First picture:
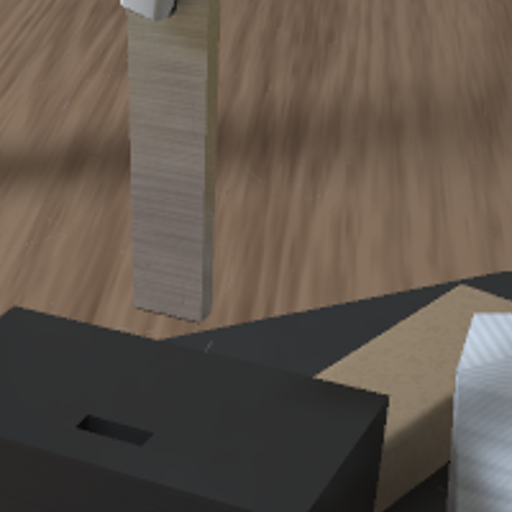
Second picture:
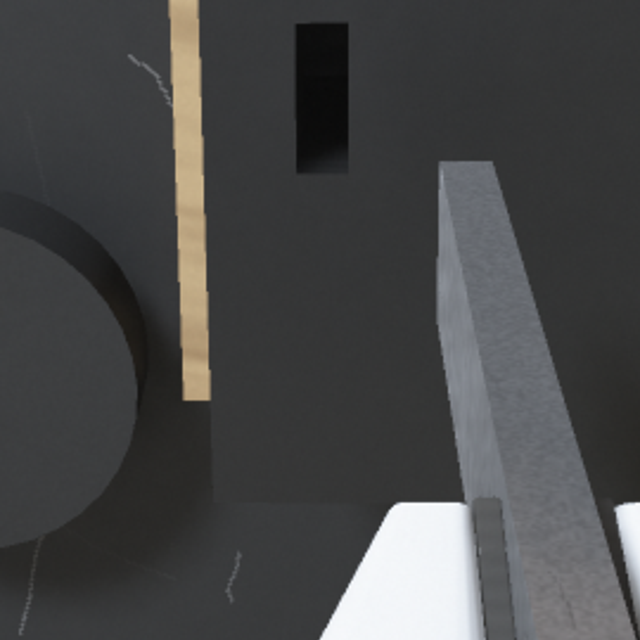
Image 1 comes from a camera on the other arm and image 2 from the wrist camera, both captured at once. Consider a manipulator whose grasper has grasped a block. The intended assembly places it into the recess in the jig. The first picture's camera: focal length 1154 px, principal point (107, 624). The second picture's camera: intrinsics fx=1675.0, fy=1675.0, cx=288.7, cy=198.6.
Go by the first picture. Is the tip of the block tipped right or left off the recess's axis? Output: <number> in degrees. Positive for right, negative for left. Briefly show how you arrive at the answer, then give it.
Tip at (172, 313)
50 mm back along its center line: (173, 30)
If it were straight, that would be at (169, 31)
The difference has a component of 4.1 px right
At about 6.18 px/mm, that's 4.1 / 6.18 = 0.7 mm
Its rear end leans asin(0.7 / 50) = 1° that way, so its tip points left
So: -1
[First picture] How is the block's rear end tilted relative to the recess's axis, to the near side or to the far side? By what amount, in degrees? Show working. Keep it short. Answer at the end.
Tip at (172, 313)
50 mm back along its center line: (173, 30)
If it were straight, that would be at (169, 31)
The difference has a component of 0.4 px to the far side
At about 1.9 px/mm, that's 0.4 / 1.9 = 0.2 mm
Its rear end leans asin(0.2 / 50) = 0° that way
So: 0°
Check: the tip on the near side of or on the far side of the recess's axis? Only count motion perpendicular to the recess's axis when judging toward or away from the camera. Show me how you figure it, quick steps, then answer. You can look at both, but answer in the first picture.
The first picture: tip at (172, 313), recess at (114, 430)
The second picture: tip at (463, 237), recess at (322, 99)
Let g be the gap along the axis, d the offset away from the first picture's camera, and s the offset to the right in the first picture
s ≈ 12.0 mm
In the first picture it looks 21.5 mm out along the axis: 0.83 g + 0.55 d - 0.02 s = 21.5
In the second picture it looks 12.9 mm across the axis (right is positive): 0.84 d + 0.54 s = 12.9
Solving: g = 21.1 mm, d = 7.6 mm
So: far side
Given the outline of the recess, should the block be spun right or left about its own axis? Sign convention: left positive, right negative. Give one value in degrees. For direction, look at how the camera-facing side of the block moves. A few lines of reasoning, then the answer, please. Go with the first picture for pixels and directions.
Across its tip, its midline runs from (142, 306) to (202, 320)
Matched to the recess, that would run from (142, 306) to (202, 320)
So it's rolled about 0°
So: 0
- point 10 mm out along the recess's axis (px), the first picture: (112, 386)
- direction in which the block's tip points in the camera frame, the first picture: [0.03, 0.73, 0.68]
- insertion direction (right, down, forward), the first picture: [0.05, 0.73, 0.68]
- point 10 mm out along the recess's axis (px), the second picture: (320, 128)
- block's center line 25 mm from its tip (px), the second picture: (489, 357)
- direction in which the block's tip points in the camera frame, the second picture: [0.02, -0.33, 0.94]
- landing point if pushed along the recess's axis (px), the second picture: (449, 164)
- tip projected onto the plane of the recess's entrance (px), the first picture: (173, 407)
